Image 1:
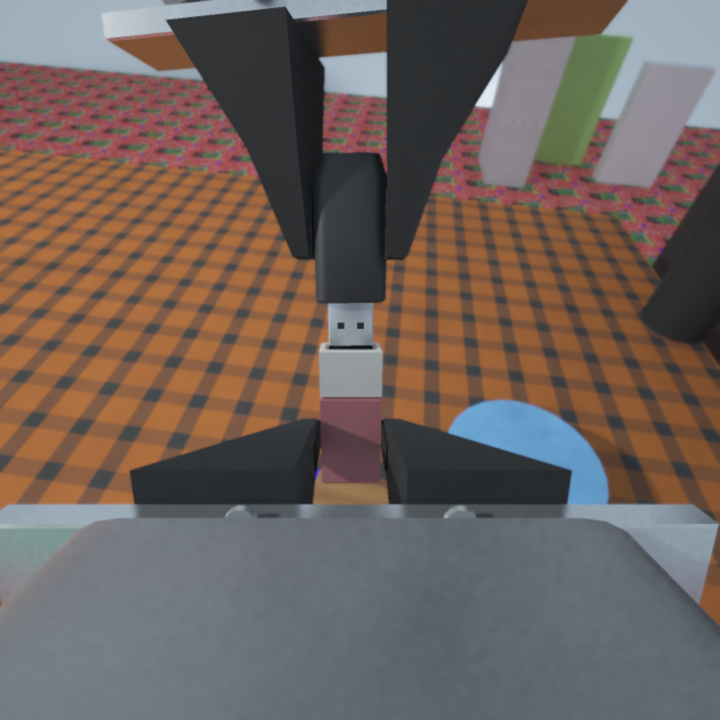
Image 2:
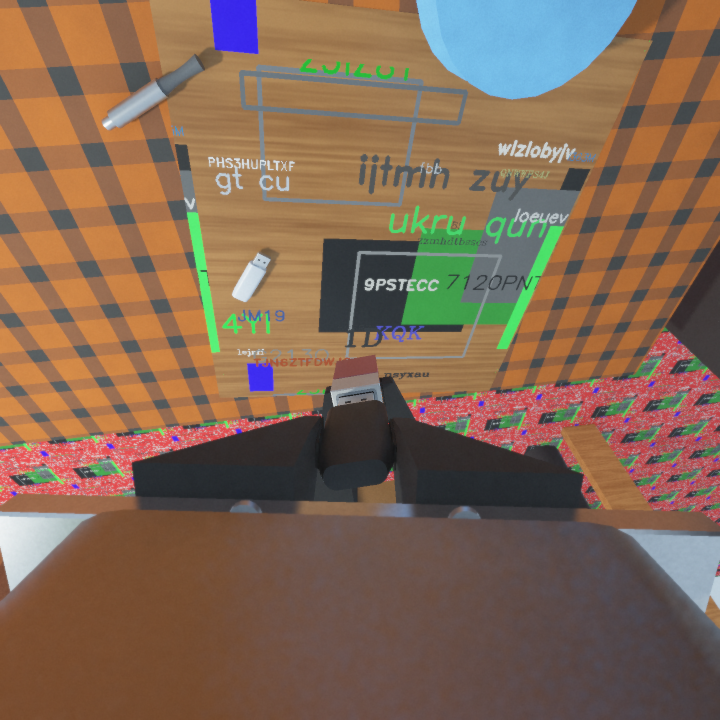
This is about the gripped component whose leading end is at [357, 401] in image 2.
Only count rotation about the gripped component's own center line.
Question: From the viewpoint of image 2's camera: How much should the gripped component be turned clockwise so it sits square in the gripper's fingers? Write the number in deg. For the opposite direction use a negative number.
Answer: 11
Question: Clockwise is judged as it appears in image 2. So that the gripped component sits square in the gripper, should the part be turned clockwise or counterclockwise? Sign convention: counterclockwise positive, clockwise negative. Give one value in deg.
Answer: -11
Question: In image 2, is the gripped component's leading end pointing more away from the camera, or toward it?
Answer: away
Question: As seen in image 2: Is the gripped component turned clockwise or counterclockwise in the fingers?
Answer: counterclockwise
